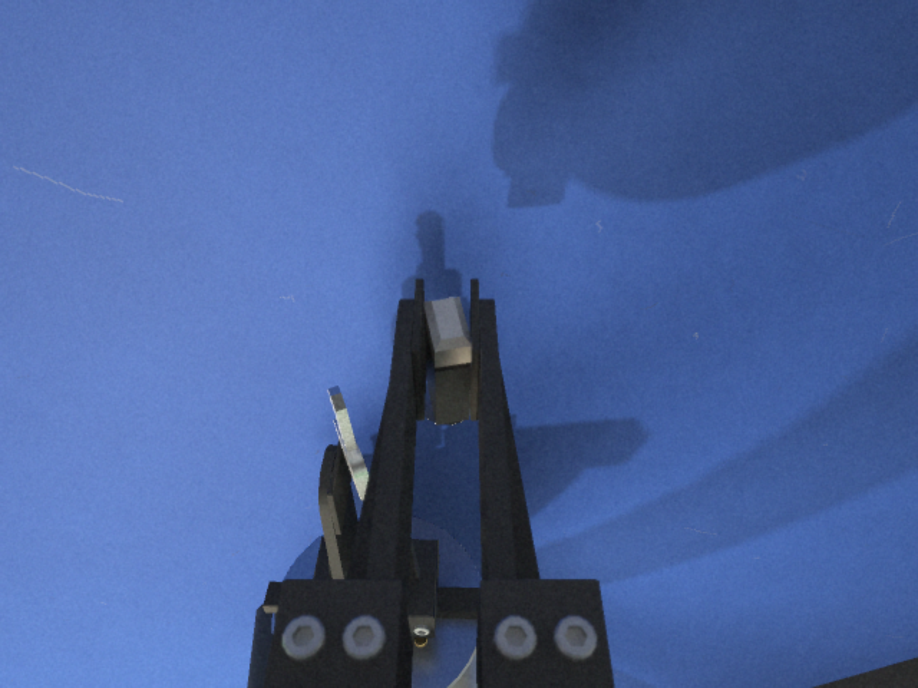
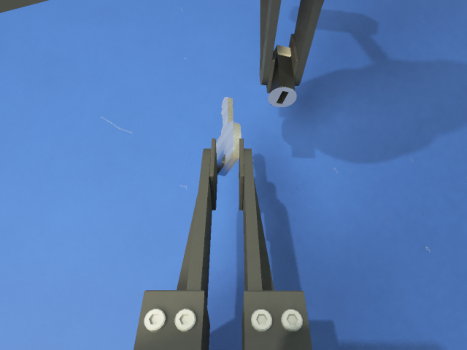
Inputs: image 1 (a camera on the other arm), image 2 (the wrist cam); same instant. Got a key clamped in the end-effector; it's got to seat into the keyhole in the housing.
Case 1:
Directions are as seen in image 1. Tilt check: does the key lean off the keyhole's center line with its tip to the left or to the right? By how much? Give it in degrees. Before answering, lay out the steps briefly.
Tip at (334, 390)
30 mm back along its center line: (352, 453)
If it were straight, that would be at (348, 446)
The difference has a component of 3.2 px to the right
At about 3.52 px/mm, that's 3.2 / 3.52 = 0.9 mm
Its back end leans asin(0.9 / 30) = 2° that way, so its tip points to the left
Answer: Left, 2 degrees
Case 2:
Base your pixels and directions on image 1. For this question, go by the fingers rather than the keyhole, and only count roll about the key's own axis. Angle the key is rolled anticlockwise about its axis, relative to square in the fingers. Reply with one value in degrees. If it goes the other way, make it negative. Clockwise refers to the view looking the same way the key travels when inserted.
-25
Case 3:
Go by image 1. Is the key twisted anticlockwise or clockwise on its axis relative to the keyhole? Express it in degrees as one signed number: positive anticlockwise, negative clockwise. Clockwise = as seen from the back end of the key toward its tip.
-12
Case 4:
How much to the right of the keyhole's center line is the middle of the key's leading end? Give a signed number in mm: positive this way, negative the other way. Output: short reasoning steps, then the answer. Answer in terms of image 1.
Tip at (334, 390), keyhole at (446, 399)
Gap along the axis ≈ 0.3 mm
Pushed straight in, it lands at (334, 390)
Its miss has a component of 110.7 px to the left
Scale that way ≈ 4.02 px/mm
Offset = 110.7 / 4.02 = 27.5 mm
Answer: -27.5
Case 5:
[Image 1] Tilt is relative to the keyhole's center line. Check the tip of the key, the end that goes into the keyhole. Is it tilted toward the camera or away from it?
Away from it
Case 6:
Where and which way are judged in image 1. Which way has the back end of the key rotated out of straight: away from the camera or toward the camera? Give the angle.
Toward the camera, 5°
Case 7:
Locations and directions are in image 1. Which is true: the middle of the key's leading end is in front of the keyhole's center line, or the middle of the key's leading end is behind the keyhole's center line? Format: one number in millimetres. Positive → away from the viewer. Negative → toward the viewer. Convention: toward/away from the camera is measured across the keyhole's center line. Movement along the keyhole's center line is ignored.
7.2
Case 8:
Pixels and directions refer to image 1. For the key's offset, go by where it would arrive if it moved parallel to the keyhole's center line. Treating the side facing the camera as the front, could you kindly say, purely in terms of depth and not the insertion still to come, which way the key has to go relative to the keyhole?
Toward the front
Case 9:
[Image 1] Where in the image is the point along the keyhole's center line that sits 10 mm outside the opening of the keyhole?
(446, 419)
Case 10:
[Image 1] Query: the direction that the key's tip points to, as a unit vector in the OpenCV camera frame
[-0.02, -0.65, -0.76]
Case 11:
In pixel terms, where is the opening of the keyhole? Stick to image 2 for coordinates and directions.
(282, 97)
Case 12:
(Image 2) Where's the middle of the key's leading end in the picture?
(226, 99)
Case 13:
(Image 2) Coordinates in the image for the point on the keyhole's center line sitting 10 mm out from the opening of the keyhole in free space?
(283, 112)
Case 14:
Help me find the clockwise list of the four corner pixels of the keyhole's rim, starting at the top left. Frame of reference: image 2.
(282, 90), (288, 92), (282, 104), (276, 102)
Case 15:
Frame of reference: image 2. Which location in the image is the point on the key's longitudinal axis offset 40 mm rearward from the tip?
(227, 162)
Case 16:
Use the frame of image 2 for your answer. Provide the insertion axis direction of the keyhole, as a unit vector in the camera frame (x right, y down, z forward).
[0.02, -0.87, 0.50]
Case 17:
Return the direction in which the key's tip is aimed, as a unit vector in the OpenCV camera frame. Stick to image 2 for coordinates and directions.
[-0.02, -0.83, 0.56]
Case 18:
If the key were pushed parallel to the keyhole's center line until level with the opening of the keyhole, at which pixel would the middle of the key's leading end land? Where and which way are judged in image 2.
(226, 98)
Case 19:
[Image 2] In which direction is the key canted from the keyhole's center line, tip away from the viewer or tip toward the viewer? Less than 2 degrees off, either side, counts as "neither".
Away
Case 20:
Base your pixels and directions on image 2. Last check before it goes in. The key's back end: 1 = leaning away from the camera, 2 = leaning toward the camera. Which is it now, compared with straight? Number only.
2
